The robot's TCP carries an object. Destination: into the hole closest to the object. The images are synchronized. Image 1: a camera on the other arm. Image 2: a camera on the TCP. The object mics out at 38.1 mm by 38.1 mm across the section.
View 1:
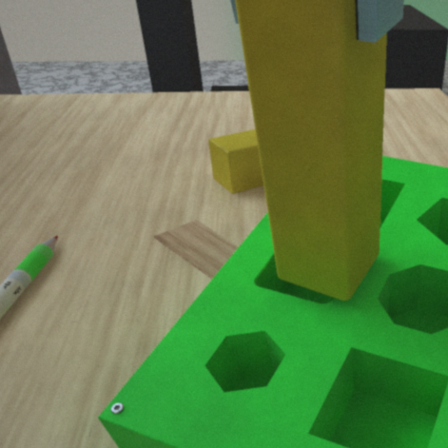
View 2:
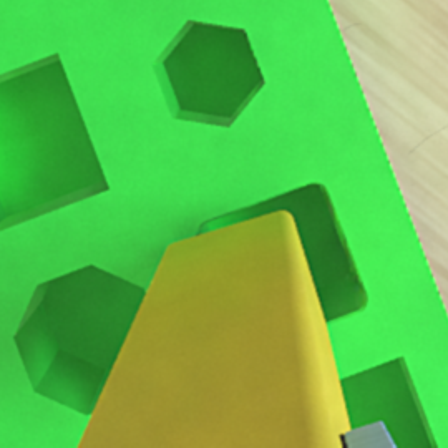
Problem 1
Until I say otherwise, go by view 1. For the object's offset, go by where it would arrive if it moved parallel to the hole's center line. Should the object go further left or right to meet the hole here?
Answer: left
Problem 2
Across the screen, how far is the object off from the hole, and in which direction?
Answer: 11.0 mm to the right
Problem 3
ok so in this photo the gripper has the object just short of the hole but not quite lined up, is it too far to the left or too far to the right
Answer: too far to the right
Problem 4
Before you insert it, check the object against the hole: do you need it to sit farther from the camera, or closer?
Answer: Farther
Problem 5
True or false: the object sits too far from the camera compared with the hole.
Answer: False
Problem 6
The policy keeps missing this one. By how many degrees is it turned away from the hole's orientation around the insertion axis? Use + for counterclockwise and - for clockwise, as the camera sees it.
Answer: -4°
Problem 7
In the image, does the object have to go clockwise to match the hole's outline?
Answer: No.
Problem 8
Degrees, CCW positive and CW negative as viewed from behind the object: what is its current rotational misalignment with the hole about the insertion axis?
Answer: -4°
